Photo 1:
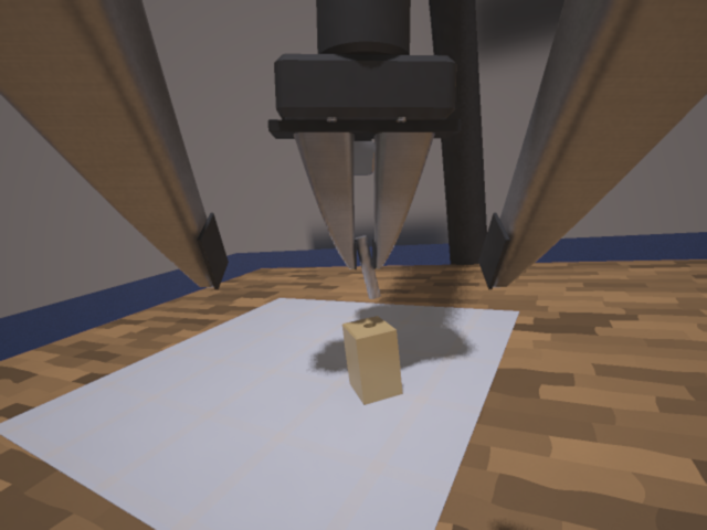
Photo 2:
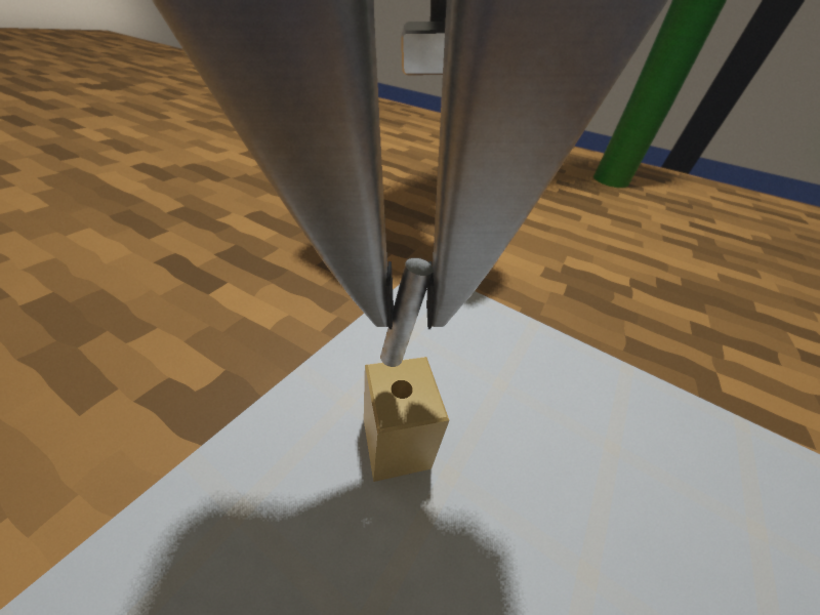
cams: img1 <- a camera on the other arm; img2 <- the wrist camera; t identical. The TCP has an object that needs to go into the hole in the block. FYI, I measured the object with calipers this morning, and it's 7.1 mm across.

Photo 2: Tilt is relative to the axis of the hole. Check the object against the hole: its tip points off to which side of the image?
Left

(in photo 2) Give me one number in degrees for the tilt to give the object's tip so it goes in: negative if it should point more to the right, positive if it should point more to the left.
-7.0°

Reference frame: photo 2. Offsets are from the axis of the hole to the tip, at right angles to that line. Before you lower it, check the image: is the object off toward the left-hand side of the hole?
Yes

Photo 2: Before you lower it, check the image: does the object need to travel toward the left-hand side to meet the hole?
No

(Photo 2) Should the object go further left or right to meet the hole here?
right
